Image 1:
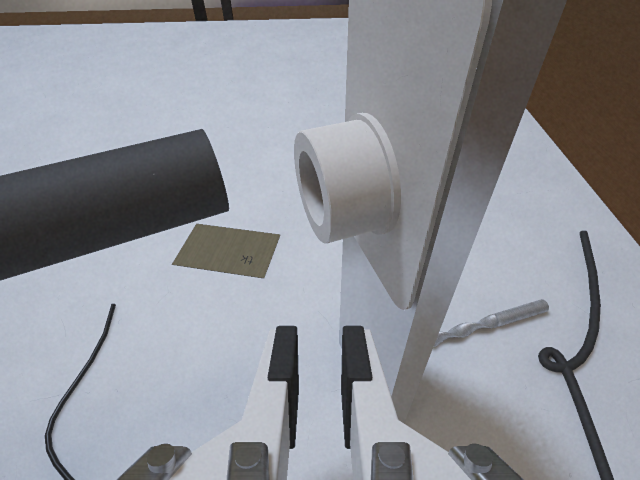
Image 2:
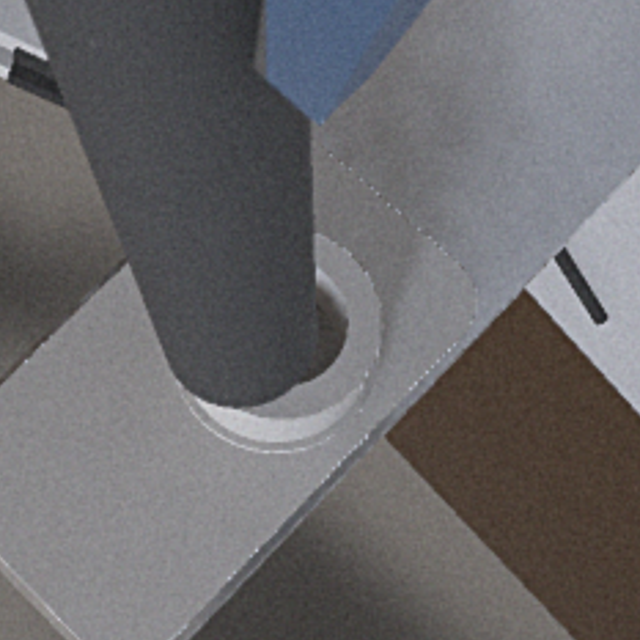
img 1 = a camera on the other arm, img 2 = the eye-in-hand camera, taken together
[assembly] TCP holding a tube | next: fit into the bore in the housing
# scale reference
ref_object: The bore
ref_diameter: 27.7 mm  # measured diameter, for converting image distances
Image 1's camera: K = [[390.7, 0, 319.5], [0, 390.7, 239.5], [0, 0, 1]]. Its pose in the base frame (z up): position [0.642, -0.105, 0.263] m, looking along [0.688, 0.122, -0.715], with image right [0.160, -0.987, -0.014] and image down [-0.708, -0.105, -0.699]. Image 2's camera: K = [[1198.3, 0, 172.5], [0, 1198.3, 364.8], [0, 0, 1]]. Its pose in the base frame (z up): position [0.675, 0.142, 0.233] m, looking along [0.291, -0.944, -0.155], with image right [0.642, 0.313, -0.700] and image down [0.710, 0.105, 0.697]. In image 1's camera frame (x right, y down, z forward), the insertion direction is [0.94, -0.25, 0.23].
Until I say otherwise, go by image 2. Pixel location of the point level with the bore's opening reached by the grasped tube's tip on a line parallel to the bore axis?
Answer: (237, 378)

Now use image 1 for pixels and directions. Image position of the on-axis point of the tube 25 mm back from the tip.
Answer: (134, 192)

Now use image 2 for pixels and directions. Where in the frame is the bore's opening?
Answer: (280, 321)

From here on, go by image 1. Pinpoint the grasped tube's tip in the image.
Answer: (215, 171)

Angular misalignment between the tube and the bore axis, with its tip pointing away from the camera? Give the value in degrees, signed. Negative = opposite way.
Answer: +5

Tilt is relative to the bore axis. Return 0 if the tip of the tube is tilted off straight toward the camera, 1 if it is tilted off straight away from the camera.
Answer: 1

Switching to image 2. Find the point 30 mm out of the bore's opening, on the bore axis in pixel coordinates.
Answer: (288, 272)

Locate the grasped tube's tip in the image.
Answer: (239, 334)

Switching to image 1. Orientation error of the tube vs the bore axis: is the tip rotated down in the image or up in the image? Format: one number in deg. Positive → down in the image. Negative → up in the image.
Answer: -3

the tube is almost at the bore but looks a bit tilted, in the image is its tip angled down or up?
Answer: its tip is angled up.

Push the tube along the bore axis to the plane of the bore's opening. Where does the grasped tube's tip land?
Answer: (307, 151)

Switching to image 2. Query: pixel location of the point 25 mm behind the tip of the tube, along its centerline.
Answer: (228, 279)

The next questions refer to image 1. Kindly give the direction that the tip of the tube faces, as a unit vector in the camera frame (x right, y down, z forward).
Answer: [0.90, -0.32, 0.31]

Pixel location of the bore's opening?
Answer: (310, 189)

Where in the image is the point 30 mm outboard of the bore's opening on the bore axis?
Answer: (229, 208)

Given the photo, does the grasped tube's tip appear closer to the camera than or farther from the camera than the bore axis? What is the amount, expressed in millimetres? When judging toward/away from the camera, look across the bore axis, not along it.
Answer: 7.2 mm closer

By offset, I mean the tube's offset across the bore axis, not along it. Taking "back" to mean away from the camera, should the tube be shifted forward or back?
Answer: back

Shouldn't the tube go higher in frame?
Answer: No

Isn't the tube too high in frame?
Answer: Yes
